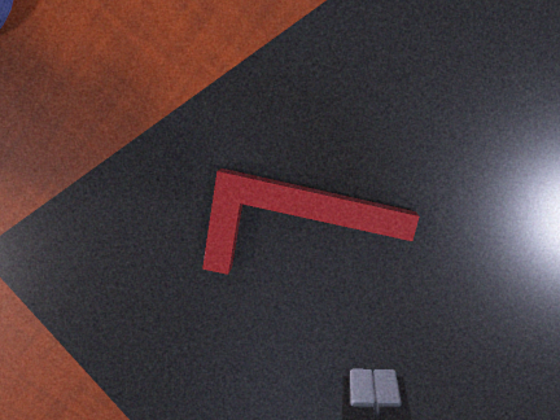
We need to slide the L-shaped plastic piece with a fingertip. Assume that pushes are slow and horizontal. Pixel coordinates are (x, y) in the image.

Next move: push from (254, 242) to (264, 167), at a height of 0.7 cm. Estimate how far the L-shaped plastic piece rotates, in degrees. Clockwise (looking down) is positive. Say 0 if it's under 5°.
27
